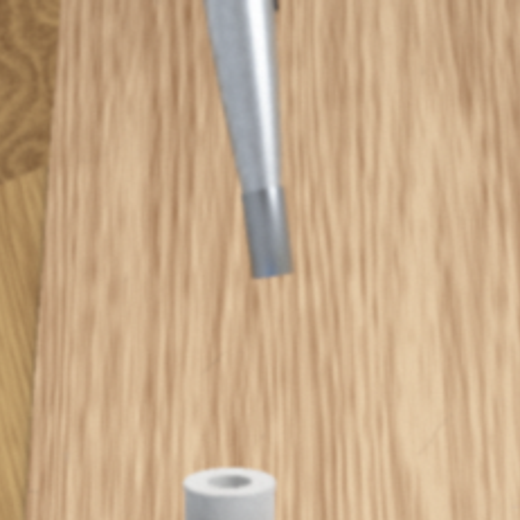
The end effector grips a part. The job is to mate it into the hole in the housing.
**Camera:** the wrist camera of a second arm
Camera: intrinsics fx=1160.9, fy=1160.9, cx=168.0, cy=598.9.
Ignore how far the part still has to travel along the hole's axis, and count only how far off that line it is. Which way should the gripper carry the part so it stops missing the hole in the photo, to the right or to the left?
It should carry it to the left.

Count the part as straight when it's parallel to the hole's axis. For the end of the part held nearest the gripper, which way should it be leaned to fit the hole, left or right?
right

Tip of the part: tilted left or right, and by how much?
Right by 8°

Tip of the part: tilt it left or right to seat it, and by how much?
Left by 8°

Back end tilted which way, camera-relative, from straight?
Away from the camera.

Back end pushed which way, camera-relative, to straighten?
Toward the camera.
